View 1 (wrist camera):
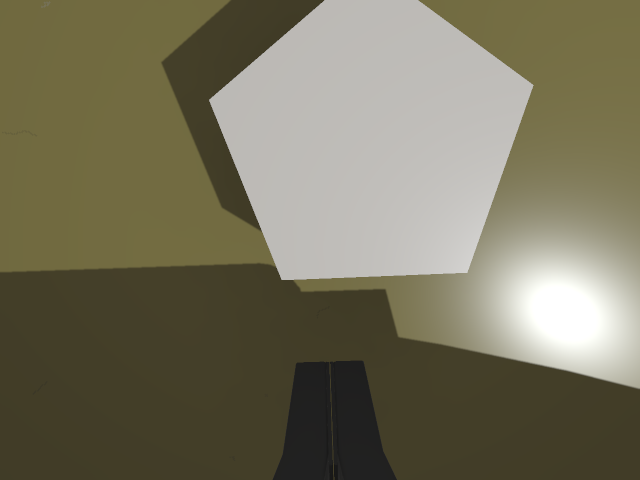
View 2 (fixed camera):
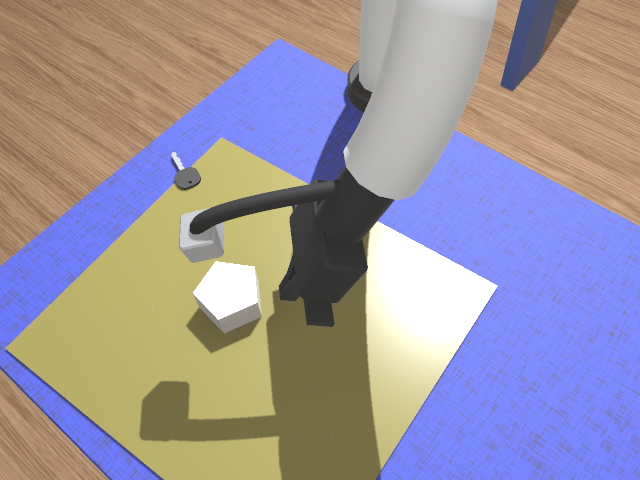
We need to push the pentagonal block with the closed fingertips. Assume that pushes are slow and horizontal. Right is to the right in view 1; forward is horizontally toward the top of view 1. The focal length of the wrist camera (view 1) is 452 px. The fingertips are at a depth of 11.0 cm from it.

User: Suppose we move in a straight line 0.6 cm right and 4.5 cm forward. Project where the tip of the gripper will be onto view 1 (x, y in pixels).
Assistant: (357, 197)

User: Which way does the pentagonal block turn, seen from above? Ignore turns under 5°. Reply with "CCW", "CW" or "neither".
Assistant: neither
